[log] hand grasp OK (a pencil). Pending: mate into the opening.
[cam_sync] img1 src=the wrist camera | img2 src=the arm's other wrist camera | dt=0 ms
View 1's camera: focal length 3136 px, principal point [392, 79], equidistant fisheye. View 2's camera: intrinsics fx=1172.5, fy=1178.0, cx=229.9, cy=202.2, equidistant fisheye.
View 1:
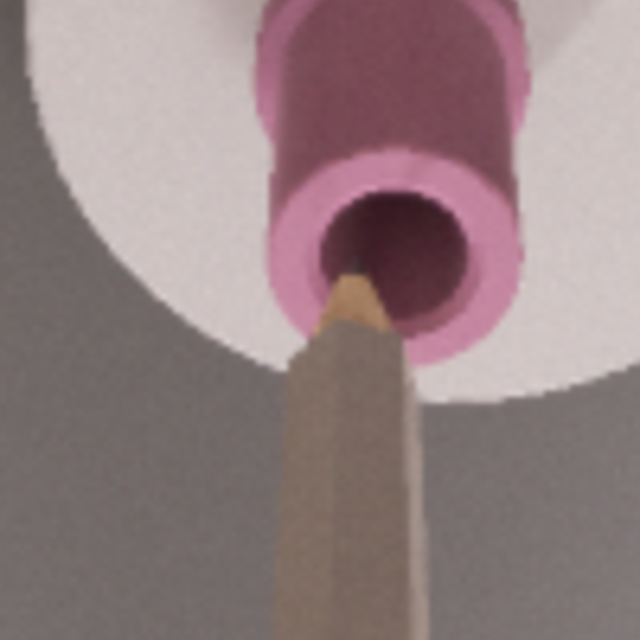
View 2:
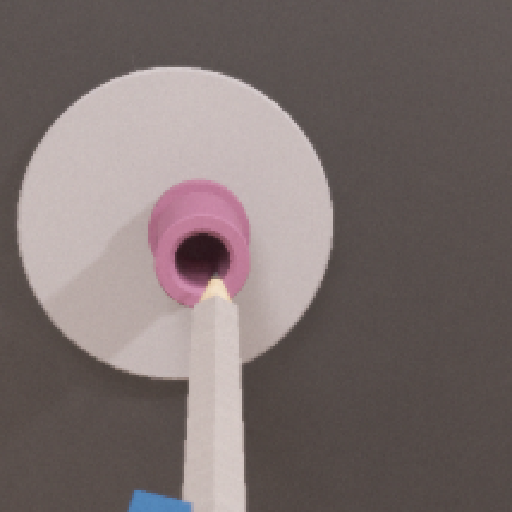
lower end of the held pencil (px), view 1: [354, 265]
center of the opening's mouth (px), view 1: [394, 262]
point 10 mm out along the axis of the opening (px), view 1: [395, 325]
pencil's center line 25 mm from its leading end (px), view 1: [353, 389]
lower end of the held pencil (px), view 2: [215, 275]
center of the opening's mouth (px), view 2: [202, 262]
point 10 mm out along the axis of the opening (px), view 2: [203, 272]
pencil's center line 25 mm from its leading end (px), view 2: [215, 321]
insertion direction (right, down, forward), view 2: [-0.05, -0.15, 0.99]
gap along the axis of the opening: 3.1 mm
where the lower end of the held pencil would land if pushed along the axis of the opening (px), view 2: [215, 272]
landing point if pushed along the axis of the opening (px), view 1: [354, 246]

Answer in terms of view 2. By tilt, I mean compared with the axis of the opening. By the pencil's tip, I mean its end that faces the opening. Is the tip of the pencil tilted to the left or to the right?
The tip is tilted to the right.

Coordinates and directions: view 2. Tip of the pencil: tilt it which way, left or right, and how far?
2° to the left

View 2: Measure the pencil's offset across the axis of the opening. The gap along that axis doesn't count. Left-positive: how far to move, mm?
2.8 mm

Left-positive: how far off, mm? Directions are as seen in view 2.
-2.8 mm

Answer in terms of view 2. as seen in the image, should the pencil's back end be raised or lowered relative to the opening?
it should be raised.

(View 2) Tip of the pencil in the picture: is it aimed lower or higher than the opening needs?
higher

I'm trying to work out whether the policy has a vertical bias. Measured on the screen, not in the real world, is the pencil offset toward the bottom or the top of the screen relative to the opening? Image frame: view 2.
Bottom

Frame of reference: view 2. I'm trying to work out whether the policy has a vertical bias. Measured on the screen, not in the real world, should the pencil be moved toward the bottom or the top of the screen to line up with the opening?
Top
